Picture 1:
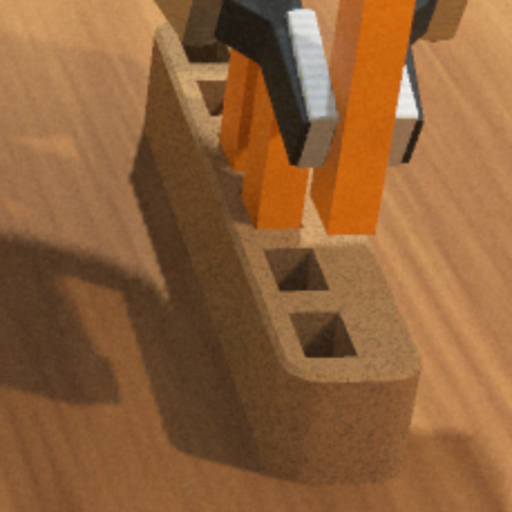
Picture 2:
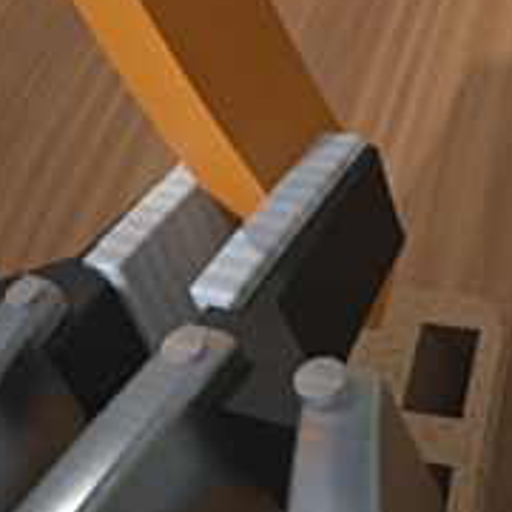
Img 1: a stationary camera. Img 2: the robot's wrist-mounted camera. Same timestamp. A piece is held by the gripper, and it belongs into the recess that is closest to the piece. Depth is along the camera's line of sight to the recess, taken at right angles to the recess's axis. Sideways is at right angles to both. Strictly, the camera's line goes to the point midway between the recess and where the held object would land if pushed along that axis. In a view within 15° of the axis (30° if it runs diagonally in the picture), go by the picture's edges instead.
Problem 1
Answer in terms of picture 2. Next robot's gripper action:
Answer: It's lined up and straight, so slide it straight in.
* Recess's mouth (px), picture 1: (322, 334)
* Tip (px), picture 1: (341, 215)
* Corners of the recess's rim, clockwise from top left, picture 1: (287, 312), (339, 311), (358, 356), (305, 358)
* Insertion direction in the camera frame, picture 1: [-0.01, 0.83, 0.55]
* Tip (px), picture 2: (362, 277)
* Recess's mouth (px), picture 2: (441, 369)
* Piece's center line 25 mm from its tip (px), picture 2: (284, 173)
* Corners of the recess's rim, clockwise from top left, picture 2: (422, 322), (481, 329), (462, 420), (400, 410)
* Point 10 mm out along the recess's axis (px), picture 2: (419, 345)
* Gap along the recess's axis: 32.4 mm
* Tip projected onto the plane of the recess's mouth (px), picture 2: (441, 370)
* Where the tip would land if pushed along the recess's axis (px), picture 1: (322, 334)

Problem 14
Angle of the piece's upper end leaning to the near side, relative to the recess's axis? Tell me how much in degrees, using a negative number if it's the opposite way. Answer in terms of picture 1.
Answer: 0
